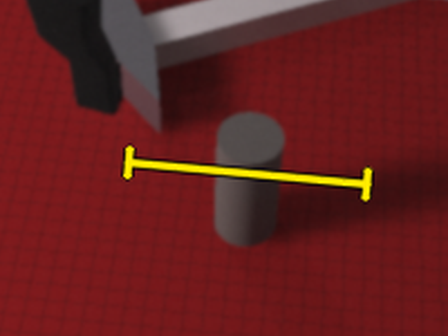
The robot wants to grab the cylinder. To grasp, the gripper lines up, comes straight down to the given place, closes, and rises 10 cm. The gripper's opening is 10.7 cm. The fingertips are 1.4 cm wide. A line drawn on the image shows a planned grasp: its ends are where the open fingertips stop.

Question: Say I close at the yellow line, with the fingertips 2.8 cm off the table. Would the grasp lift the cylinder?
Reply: Yes
